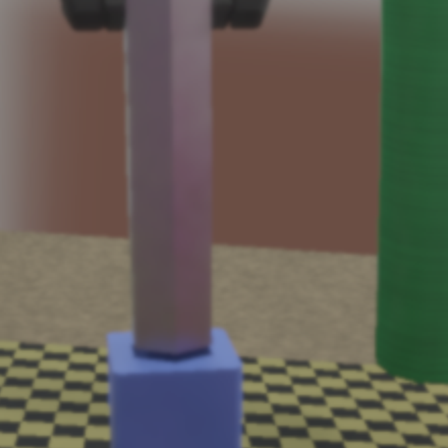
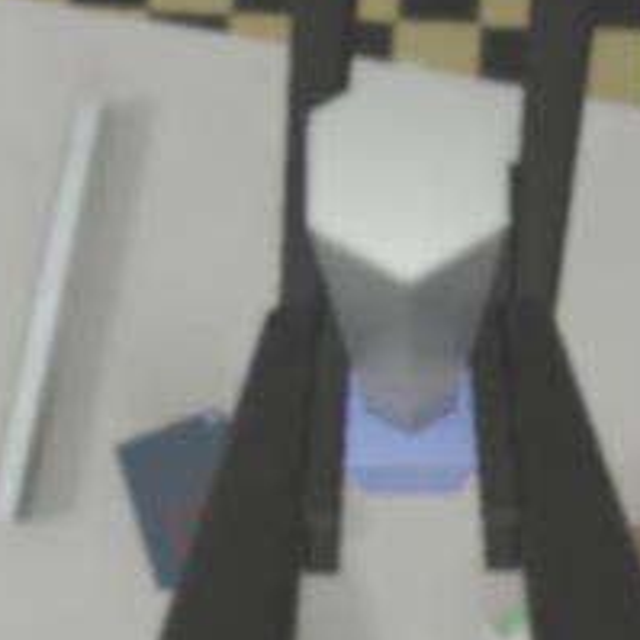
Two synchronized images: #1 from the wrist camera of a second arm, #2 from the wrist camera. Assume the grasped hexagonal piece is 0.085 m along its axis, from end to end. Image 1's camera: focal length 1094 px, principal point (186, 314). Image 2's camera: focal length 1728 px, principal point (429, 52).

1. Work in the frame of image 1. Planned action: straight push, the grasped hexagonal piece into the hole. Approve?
Yes. It's lined up and straight, so slide it straight in.
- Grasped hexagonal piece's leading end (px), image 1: (171, 340)
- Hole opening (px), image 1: (171, 349)
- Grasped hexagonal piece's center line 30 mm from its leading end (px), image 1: (167, 44)
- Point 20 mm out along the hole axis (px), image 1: (168, 158)
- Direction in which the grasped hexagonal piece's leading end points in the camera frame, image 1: [0.01, 0.96, 0.27]
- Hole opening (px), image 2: (410, 382)
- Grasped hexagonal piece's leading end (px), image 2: (410, 381)
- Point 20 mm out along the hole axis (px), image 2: (409, 356)
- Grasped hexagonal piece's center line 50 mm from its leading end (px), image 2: (409, 296)
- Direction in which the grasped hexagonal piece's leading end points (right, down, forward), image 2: [-0.01, 0.28, 0.96]
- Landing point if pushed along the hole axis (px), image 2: (410, 382)
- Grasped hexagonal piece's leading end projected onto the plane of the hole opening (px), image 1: (171, 349)
